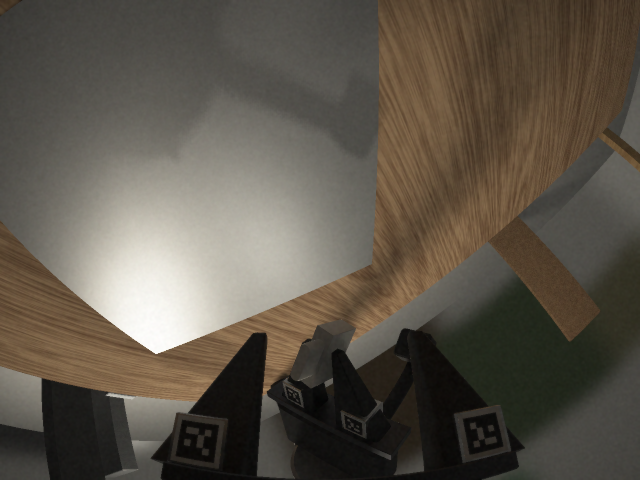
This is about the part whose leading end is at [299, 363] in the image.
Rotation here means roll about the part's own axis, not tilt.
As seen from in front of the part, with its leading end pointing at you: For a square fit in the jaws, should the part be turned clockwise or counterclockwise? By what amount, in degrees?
counterclockwise, 16 degrees

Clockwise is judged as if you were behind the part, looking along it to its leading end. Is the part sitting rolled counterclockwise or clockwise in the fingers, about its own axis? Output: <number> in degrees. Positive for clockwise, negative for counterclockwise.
-16

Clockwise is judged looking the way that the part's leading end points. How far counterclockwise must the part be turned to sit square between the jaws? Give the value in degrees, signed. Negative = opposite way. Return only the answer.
-16
